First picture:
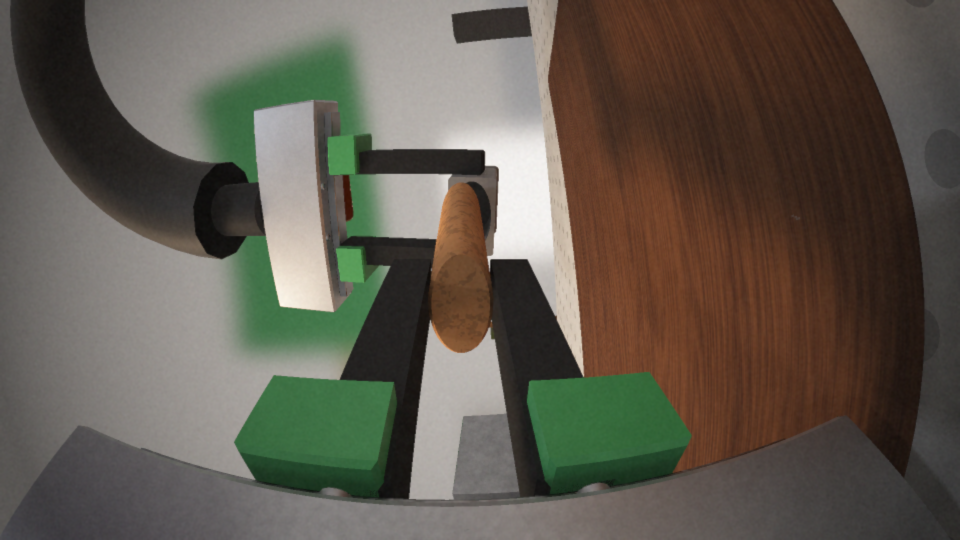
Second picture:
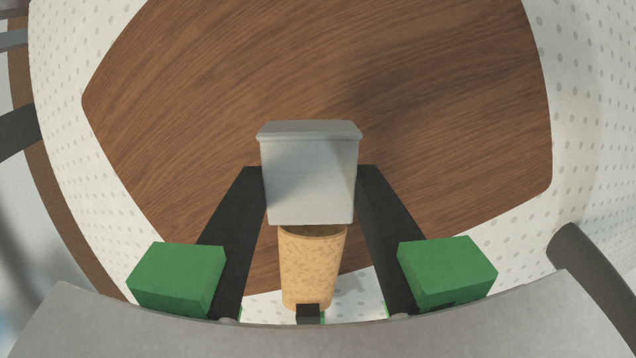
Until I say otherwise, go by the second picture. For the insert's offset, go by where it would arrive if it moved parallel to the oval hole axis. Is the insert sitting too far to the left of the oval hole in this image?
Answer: No
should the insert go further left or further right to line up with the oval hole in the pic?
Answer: further left
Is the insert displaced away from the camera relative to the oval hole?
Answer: No
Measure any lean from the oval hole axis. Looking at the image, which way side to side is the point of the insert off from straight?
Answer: Right
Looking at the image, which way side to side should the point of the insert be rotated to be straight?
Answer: Left
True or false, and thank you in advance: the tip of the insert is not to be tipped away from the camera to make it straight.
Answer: False
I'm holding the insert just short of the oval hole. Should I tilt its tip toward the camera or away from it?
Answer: Away from the camera.
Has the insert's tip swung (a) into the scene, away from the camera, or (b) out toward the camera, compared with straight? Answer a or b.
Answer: b
